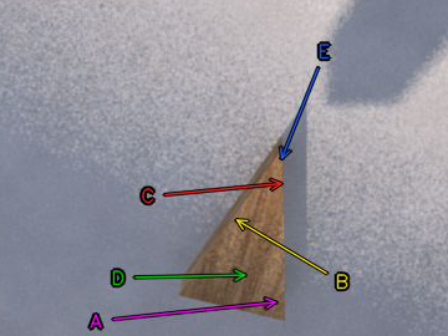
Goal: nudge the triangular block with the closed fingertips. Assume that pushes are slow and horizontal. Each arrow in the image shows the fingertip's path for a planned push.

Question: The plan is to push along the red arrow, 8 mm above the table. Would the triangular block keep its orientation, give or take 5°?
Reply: No
